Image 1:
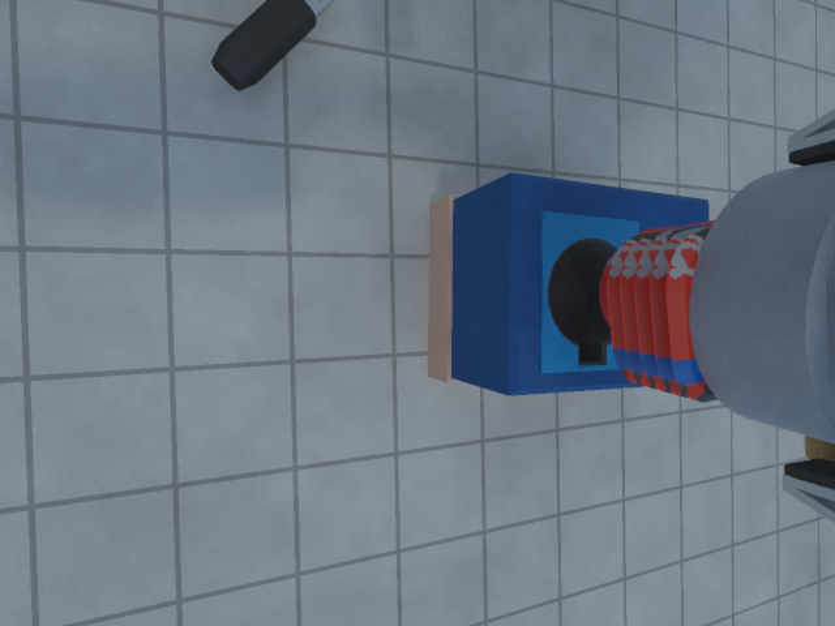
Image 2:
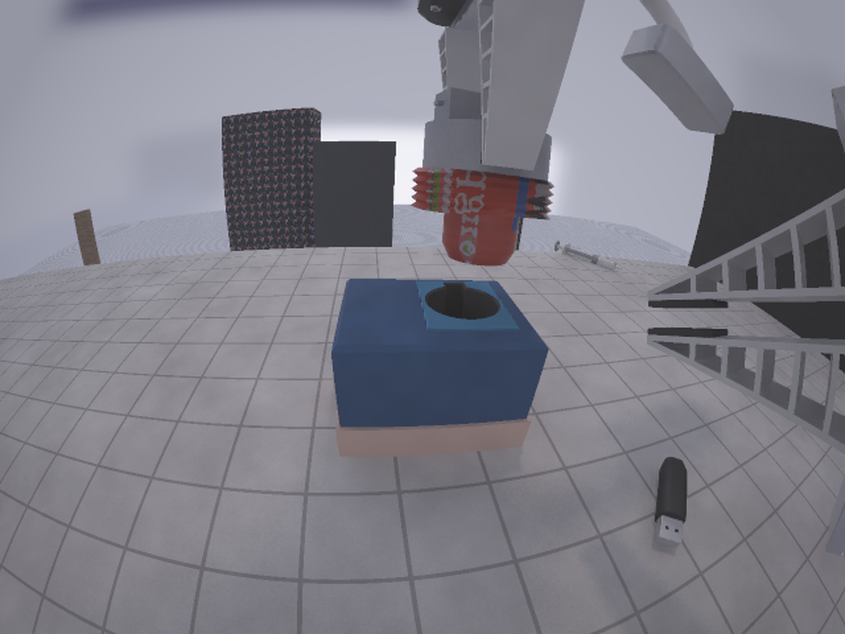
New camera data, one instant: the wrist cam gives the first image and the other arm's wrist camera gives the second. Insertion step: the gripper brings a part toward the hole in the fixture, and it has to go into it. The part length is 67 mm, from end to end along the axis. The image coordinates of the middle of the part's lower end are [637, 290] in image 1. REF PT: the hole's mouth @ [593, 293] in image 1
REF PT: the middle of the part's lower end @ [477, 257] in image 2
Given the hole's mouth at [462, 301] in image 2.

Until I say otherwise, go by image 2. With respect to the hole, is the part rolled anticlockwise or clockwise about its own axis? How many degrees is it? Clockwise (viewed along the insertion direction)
12 deg anticlockwise
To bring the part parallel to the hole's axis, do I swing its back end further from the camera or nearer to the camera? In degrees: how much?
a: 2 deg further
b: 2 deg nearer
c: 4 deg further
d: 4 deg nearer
d
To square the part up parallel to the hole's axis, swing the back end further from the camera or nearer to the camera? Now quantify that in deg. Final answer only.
4 deg nearer
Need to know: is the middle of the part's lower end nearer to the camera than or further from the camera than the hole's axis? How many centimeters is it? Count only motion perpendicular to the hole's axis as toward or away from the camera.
0.1 cm further
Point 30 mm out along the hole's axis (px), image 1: [679, 290]
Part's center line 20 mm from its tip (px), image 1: [708, 294]
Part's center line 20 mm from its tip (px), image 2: [482, 211]
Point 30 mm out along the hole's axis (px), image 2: [470, 236]
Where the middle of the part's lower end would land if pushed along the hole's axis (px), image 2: [471, 301]
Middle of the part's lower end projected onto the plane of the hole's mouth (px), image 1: [582, 292]
